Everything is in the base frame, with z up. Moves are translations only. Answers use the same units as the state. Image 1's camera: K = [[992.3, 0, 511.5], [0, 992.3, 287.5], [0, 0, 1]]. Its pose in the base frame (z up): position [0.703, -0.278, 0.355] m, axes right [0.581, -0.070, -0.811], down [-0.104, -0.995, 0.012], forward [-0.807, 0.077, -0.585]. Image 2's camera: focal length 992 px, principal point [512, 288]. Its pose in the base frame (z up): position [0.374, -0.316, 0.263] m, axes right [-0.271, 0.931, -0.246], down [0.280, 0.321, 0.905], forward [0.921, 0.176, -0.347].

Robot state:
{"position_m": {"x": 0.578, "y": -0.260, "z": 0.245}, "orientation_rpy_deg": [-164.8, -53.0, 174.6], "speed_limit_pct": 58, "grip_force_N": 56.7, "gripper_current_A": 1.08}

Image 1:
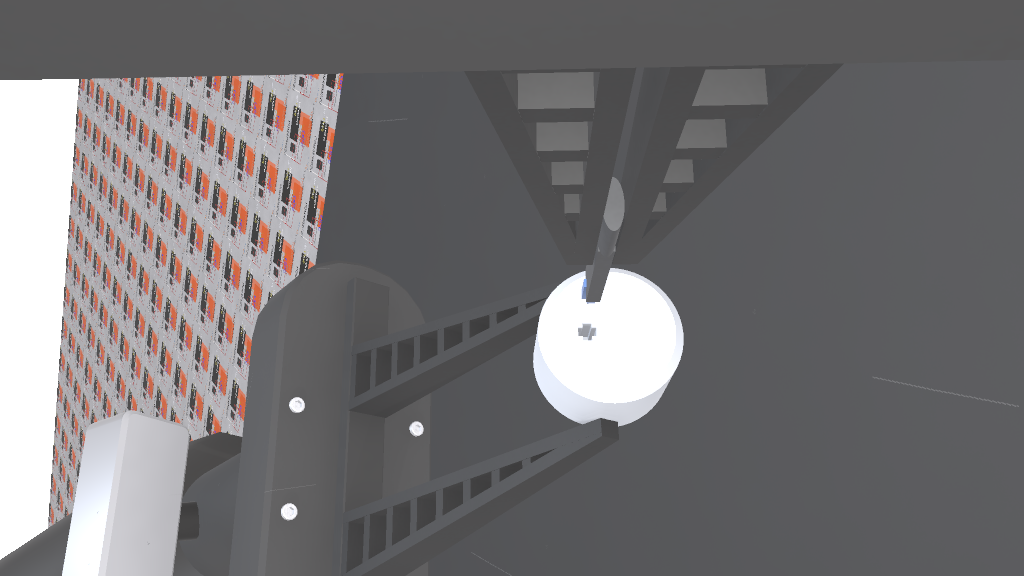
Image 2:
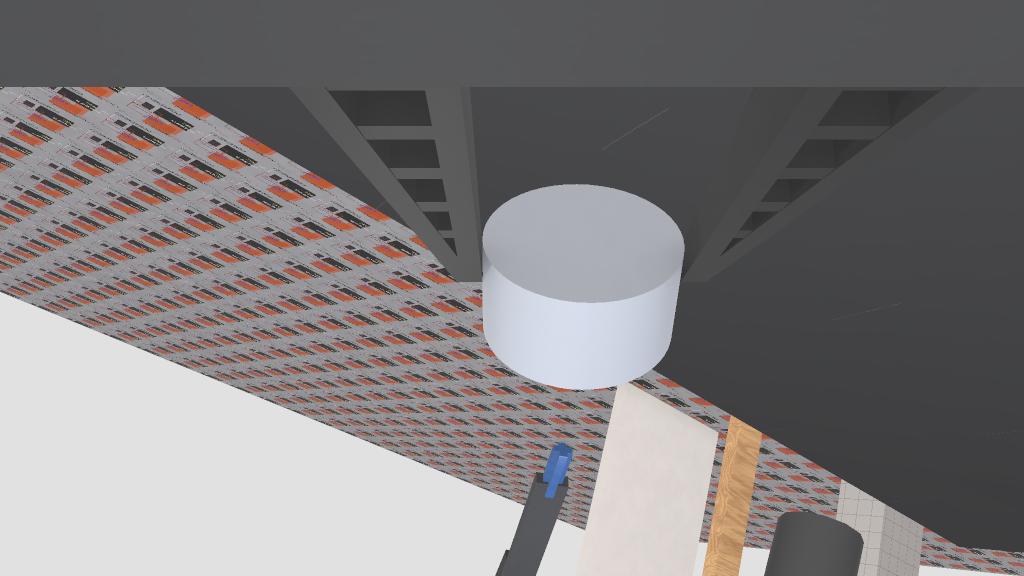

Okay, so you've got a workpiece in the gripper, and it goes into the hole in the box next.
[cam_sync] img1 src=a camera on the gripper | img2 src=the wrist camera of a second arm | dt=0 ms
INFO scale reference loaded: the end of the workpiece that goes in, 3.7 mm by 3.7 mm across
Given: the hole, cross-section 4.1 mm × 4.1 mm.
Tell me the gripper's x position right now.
0.578
